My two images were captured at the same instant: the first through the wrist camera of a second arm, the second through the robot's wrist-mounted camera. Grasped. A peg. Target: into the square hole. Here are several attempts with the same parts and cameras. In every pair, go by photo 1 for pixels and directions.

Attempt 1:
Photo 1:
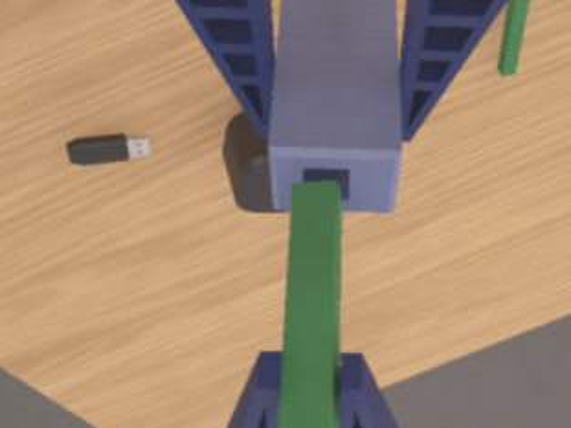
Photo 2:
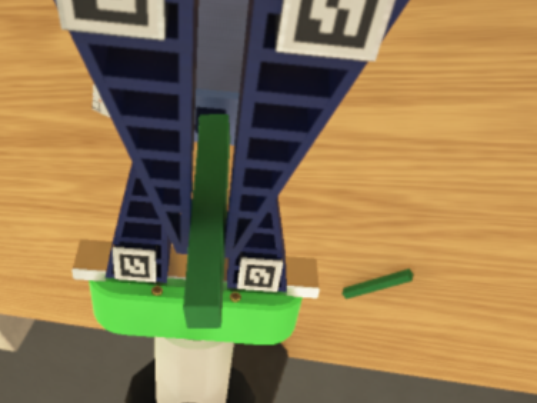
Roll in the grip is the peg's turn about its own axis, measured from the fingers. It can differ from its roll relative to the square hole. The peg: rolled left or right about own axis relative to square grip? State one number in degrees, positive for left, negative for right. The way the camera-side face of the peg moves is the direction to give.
8

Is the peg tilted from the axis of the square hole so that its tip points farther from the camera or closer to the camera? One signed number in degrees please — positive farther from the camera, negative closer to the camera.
0

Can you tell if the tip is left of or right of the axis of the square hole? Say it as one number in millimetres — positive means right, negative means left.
-1.7

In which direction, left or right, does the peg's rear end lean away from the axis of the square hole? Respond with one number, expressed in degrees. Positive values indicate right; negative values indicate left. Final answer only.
0

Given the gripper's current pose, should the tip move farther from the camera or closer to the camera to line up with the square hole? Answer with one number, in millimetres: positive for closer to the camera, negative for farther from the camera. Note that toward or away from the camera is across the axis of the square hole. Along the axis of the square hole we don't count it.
0.3
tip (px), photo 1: (317, 197)
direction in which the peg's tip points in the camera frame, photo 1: [0.00, -0.86, 0.51]

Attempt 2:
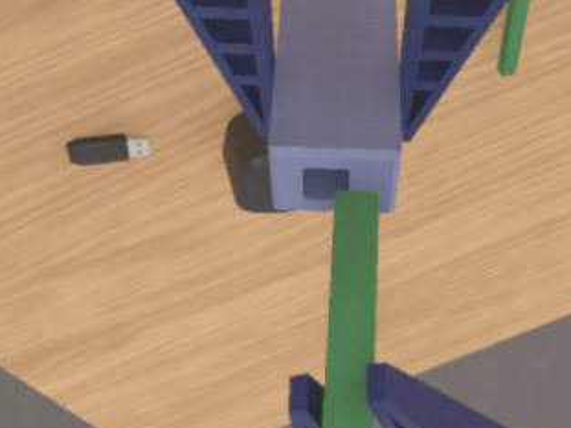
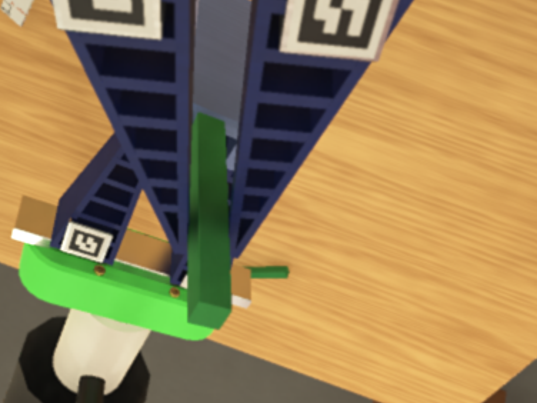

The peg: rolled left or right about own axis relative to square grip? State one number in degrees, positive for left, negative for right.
-18

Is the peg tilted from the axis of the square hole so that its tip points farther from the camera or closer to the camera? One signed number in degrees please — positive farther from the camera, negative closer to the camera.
-7

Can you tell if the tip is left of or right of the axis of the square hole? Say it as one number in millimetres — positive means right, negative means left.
6.3

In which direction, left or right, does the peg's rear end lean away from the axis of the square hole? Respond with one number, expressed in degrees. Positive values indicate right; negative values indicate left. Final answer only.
-2

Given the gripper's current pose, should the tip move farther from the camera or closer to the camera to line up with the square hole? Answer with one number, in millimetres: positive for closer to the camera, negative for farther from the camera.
4.7
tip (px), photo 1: (357, 203)
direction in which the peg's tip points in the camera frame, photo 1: [0.03, -0.91, 0.41]

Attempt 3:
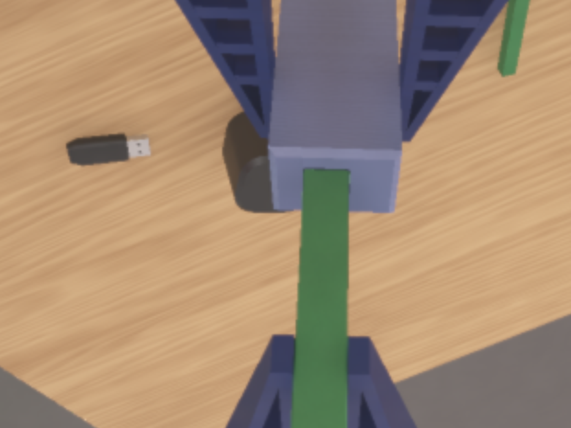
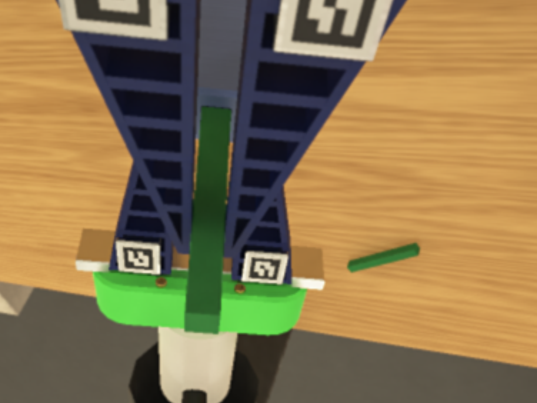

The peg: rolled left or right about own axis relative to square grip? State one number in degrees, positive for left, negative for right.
0

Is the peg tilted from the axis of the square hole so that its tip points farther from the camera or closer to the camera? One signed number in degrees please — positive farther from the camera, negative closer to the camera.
0

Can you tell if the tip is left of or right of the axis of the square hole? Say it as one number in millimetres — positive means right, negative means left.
0.0

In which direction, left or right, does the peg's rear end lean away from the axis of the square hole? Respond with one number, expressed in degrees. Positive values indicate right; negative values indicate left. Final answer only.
0

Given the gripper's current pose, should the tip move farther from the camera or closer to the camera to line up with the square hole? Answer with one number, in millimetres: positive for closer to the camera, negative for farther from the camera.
0.0
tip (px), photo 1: (326, 185)
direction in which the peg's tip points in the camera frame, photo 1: [0.00, -0.86, 0.51]
